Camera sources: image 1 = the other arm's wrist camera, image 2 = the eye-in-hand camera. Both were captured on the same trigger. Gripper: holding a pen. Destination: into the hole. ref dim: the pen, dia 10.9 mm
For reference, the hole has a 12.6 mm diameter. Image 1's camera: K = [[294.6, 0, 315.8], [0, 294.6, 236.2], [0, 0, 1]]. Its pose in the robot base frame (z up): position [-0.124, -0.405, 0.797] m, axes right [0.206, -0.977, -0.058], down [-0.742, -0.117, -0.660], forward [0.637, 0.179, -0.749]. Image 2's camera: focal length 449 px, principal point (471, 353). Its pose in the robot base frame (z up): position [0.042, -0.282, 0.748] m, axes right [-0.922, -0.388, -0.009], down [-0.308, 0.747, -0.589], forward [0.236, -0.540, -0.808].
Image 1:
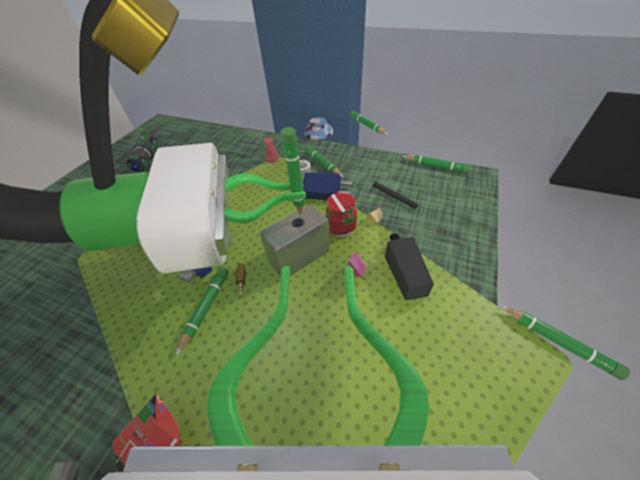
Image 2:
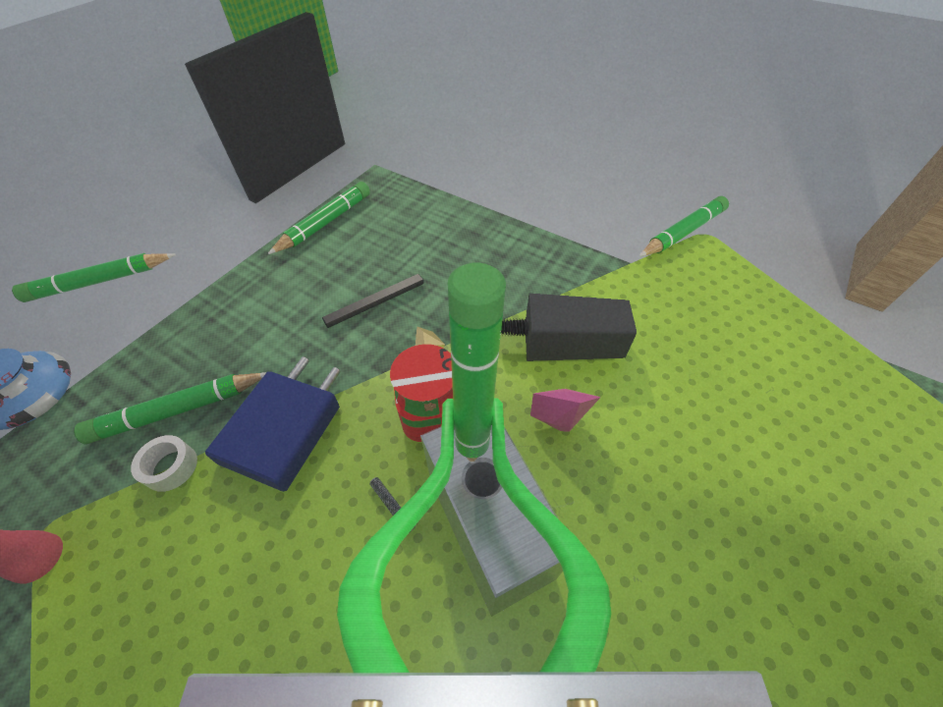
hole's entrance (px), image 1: (297, 221)
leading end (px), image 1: (301, 215)
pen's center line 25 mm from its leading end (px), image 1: (298, 196)
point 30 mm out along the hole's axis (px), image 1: (293, 198)
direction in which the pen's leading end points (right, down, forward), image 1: [0.07, 0.64, 0.76]
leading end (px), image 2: (471, 461)
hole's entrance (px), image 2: (482, 477)
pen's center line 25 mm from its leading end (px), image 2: (472, 429)
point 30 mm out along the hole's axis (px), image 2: (484, 440)
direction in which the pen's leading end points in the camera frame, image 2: [-0.01, 0.58, 0.82]
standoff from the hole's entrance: 0.0035 m
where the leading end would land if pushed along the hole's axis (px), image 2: (471, 465)
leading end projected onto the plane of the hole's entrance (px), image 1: (301, 218)
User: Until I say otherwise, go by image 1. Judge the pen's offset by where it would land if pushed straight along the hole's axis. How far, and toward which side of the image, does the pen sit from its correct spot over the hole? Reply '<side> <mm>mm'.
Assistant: right 4.2mm
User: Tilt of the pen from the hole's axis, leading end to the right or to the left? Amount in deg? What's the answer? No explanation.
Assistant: 1 degree right
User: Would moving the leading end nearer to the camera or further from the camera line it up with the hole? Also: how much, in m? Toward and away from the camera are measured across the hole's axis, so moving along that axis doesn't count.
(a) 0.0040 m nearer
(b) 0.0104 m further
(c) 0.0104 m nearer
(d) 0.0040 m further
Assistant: a
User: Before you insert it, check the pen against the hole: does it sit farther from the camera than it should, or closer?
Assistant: Farther
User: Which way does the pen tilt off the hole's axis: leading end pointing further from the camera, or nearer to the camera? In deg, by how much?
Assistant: 1 degree further
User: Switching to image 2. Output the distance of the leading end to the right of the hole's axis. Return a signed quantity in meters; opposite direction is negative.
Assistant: -0.0039
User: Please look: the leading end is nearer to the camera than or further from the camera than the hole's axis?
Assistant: further
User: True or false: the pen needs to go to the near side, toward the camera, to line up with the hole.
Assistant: True
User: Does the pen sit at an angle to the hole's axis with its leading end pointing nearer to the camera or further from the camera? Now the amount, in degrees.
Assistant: 1 degree further
